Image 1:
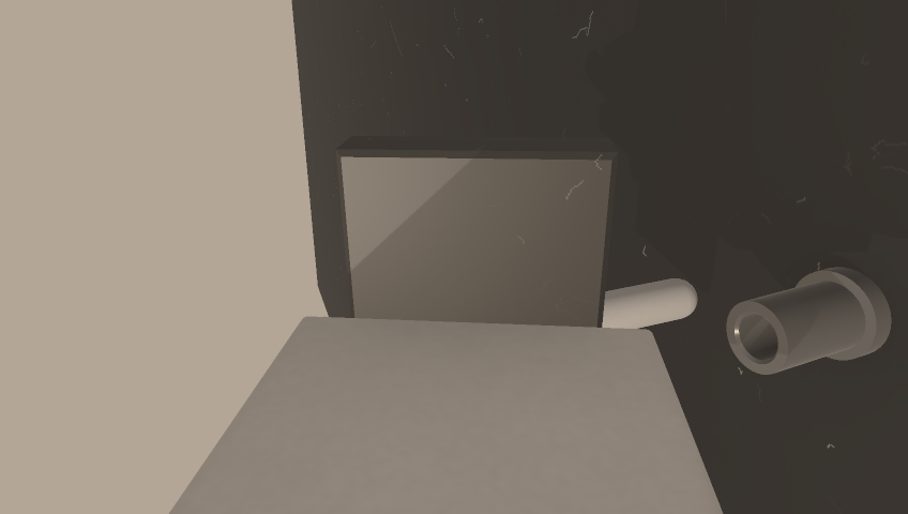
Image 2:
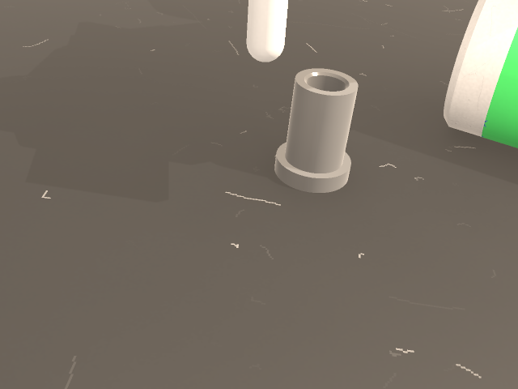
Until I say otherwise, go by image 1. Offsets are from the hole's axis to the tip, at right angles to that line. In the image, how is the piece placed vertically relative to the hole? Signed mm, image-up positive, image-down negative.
+11.0 mm
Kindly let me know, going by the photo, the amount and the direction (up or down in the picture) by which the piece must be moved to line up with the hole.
Down, 11.0 mm
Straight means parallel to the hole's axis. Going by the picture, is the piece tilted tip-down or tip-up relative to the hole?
tip-down
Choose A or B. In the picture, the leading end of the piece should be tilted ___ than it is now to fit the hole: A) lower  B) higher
B
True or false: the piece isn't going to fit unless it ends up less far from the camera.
True
